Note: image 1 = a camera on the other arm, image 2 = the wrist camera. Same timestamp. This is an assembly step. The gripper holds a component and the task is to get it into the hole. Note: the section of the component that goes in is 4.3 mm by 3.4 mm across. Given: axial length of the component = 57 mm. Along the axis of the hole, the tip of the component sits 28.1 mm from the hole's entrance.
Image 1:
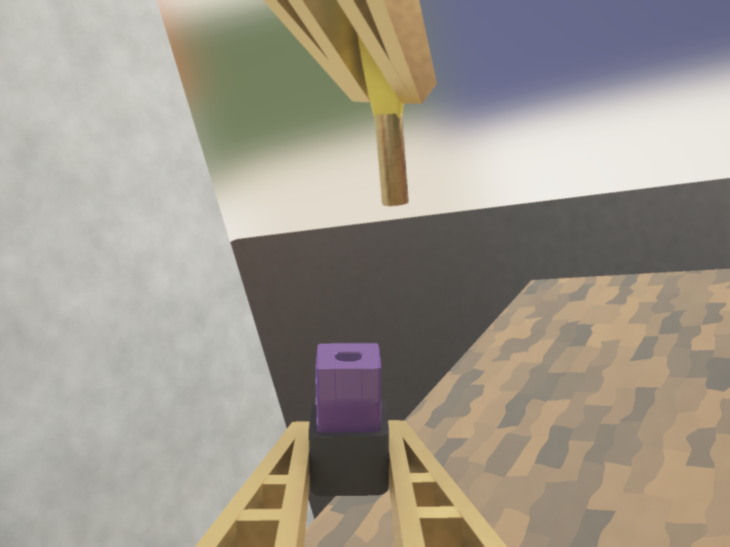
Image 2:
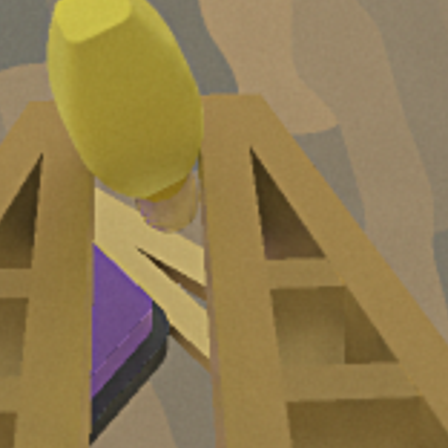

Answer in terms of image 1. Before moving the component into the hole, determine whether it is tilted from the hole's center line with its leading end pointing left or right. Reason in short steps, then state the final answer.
Leading end at (395, 203)
10 mm back along its center line: (390, 140)
If it were straight, that would be at (396, 140)
The difference has a component of 5.9 px left
At about 6.46 px/mm, that's 5.9 / 6.46 = 0.9 mm
Its rear end leans asin(0.9 / 10) = 5° that way, so its leading end points right
=> right

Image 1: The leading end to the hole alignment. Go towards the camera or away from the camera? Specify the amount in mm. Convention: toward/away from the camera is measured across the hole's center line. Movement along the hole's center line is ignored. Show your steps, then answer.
Leading end at (395, 203), hole at (348, 355)
Gap along the axis ≈ 28.1 mm
Pushed straight in, it lands at (393, 365)
Its miss has a component of 10.0 px towards the camera
Scale that way ≈ 2.36 px/mm
Offset = 10.0 / 2.36 = 4.2 mm
=> away, 4.2 mm

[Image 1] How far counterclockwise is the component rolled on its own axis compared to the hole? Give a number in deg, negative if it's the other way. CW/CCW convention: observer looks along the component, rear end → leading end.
-22

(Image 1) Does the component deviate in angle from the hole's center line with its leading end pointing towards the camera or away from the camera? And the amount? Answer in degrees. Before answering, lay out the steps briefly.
If it were straight, the component would be seen about 79° from end-on
It's seen about 80° from end-on
Its rear end leans 80 - 79 = 1° away from the camera, so its leading end points towards the camera
=> towards, 1°

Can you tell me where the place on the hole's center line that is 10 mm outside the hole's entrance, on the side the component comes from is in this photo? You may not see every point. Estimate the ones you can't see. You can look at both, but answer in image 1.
(347, 302)

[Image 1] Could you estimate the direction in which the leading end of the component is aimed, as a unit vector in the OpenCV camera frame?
[0.09, 0.96, 0.27]

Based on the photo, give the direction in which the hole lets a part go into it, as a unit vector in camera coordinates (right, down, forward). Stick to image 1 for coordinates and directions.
[0.00, 0.96, 0.29]

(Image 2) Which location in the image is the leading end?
(169, 201)

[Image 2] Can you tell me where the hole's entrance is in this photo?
(59, 307)

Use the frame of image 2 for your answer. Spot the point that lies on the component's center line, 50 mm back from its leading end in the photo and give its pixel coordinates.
(105, 42)

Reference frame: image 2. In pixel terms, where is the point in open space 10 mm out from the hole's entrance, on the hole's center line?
(54, 285)

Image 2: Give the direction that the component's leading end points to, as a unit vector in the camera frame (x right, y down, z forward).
[0.03, 0.39, 0.92]

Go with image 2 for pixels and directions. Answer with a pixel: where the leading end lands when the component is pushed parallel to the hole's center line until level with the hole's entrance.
(164, 273)
